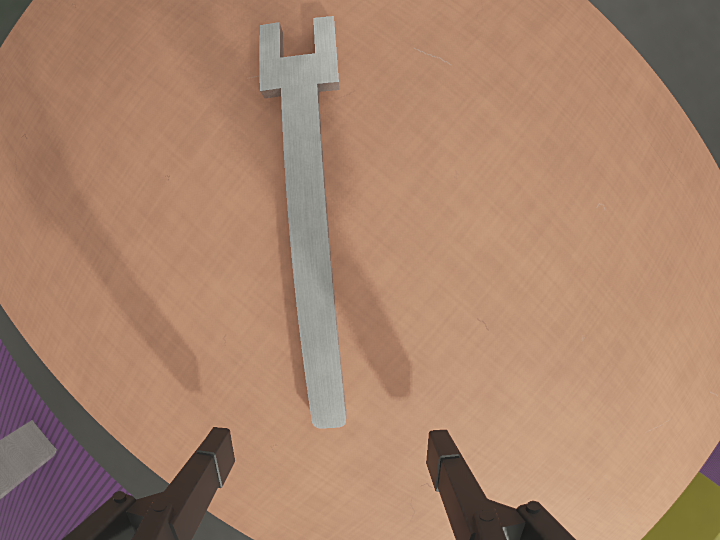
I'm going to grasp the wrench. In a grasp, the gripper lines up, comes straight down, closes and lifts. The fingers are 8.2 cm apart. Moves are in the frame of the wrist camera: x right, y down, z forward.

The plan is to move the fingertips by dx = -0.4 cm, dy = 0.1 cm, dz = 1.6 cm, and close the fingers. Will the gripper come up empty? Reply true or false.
true

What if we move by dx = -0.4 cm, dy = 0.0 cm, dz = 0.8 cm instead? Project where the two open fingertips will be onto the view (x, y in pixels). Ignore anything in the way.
(230, 437) and (415, 440)
